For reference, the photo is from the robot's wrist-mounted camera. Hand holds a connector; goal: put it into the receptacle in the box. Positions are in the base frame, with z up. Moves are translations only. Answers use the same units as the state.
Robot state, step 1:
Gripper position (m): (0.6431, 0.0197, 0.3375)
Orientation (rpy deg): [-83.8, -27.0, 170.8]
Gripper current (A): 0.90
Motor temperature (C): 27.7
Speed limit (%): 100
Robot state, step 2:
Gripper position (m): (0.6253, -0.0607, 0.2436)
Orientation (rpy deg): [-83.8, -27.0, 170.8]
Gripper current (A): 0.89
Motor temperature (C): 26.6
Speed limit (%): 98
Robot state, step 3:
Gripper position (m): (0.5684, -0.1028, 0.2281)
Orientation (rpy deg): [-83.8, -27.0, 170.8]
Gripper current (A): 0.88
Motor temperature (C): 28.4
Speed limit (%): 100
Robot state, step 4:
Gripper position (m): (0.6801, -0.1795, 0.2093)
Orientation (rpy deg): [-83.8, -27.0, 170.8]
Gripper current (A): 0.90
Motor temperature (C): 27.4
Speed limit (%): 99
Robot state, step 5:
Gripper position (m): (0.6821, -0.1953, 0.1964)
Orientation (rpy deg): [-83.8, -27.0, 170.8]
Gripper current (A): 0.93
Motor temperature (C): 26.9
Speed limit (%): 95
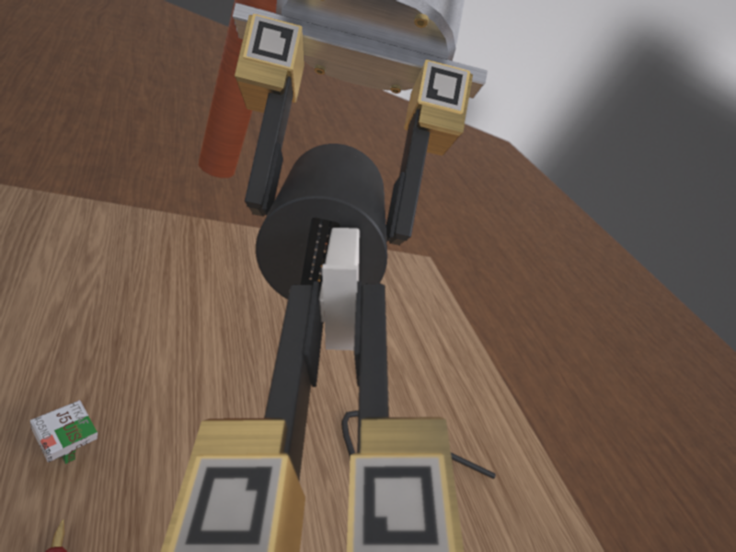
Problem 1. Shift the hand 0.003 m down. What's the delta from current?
(0.0000, 0.0000, -0.0030)

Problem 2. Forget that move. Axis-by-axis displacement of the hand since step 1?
(0.0390, -0.2150, -0.1411)
